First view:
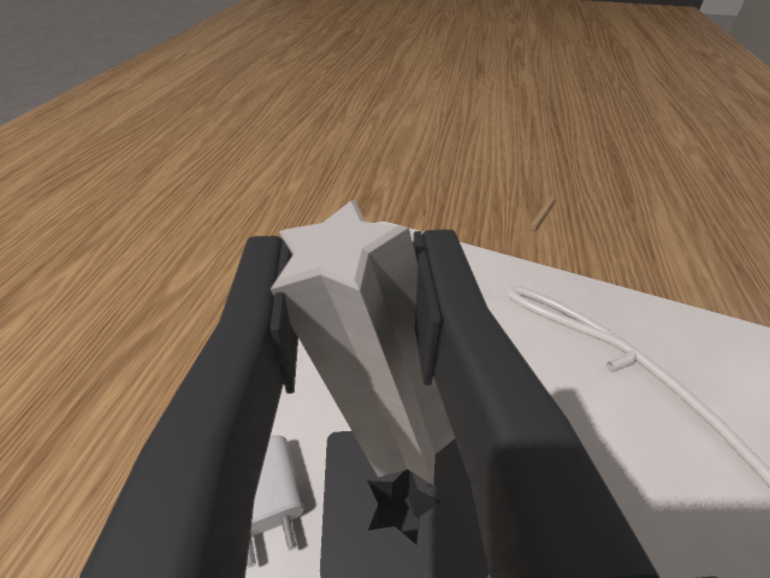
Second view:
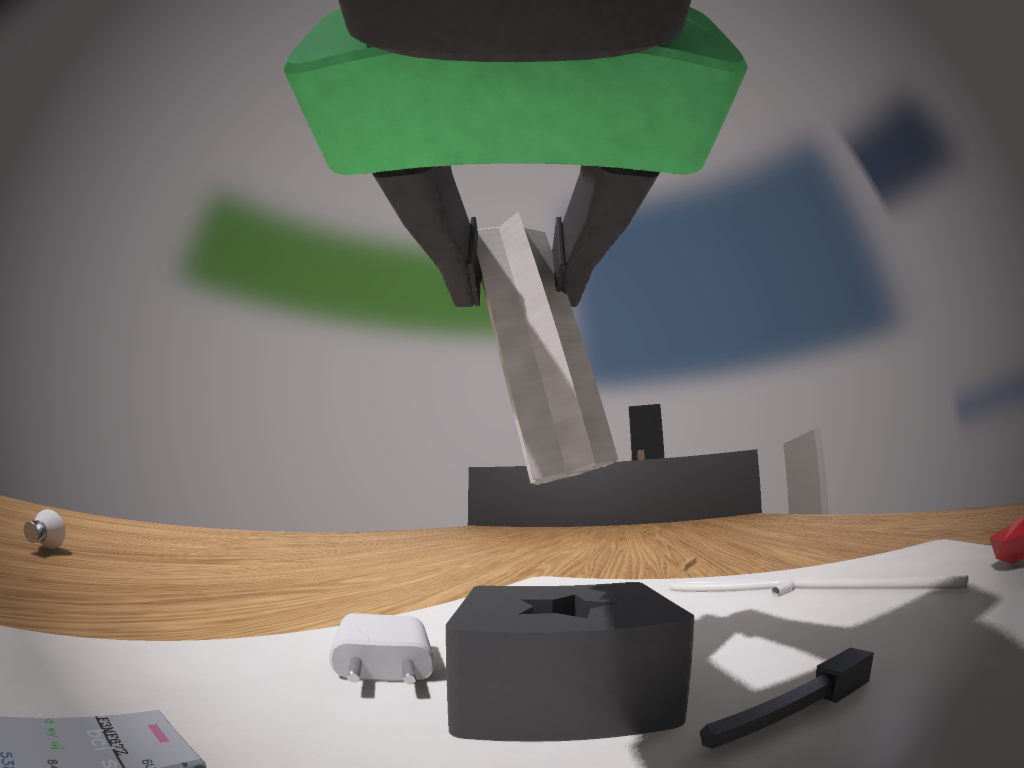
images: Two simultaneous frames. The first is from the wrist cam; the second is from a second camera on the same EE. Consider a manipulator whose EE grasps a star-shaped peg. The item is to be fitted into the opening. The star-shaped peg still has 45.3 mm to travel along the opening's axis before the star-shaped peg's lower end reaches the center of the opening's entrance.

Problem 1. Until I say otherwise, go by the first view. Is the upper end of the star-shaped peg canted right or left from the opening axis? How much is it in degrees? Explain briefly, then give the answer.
Lower end at [413, 445]
50 mm back along its center line: [384, 372]
If it were straight, that would be at [422, 366]
The difference has a component of 37.2 px left
At about 3.26 px/mm, that's 37.2 / 3.26 = 11.4 mm
Its upper end leans asin(11.4 / 50) = 13° that way, so its lower end points right
Answer: Left, 13°

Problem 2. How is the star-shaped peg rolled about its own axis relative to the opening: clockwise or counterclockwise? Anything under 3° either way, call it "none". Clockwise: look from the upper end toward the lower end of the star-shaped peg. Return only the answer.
none

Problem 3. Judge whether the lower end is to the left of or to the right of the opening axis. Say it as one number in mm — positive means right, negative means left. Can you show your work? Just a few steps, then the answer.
Lower end at [413, 445], opening at [400, 503]
Gap along the axis ≈ 45.3 mm
Pushed straight in, it lands at [407, 494]
Its miss has a component of 6.0 px right
Scale that way ≈ 2.24 px/mm
Offset = 6.0 / 2.24 = 2.7 mm
Answer: 2.7

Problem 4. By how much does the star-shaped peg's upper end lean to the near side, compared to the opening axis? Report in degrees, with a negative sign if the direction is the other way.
3

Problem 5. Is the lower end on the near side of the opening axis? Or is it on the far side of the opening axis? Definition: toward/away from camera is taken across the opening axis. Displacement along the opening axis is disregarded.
Far side

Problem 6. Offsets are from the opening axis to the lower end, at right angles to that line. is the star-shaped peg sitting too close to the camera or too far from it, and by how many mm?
too far from the camera, 4.4 mm
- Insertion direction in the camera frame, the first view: [-0.01, 0.72, 0.69]
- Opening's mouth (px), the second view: [563, 605]
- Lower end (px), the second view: [572, 474]
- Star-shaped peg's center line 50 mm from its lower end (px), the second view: [536, 344]
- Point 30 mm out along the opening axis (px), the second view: [563, 519]
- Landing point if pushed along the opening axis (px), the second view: [572, 602]
